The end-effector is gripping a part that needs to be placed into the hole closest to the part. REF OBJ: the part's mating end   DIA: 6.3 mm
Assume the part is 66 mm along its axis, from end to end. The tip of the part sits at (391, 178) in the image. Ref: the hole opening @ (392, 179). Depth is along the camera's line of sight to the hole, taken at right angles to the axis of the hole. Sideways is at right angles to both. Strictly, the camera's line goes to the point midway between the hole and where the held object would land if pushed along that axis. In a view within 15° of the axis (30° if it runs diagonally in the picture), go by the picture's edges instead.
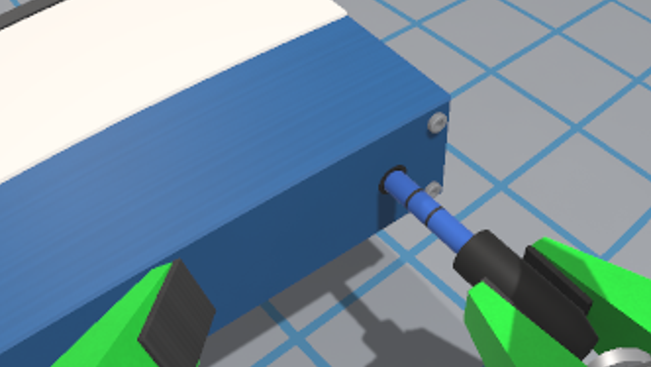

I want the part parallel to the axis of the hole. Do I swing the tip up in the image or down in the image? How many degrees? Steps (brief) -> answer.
Tip at (391, 178)
50 mm back along its center line: (533, 304)
If it were straight, that would be at (530, 308)
The difference has a component of 4.1 px up in the image
At about 4.45 px/mm, that's 4.1 / 4.45 = 0.9 mm
Its back end leans asin(0.9 / 50) = 1° that way, so its tip points down in the image
Answer: Up, 1 degree
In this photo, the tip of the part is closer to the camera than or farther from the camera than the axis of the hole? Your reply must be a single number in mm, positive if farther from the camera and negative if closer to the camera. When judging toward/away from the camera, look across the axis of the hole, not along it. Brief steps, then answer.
Tip at (391, 178), hole at (392, 179)
Gap along the axis ≈ 1.6 mm
Pushed straight in, it lands at (387, 174)
Its miss has a component of 7.0 px closer to the camera
Scale that way ≈ 2.03 px/mm
Offset = 7.0 / 2.03 = 3.4 mm
Answer: -3.4
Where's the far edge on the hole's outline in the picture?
(397, 184)
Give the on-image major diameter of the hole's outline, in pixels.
25 px
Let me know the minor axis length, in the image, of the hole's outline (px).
13 px
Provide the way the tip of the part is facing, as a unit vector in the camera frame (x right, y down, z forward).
[-0.66, -0.57, 0.49]
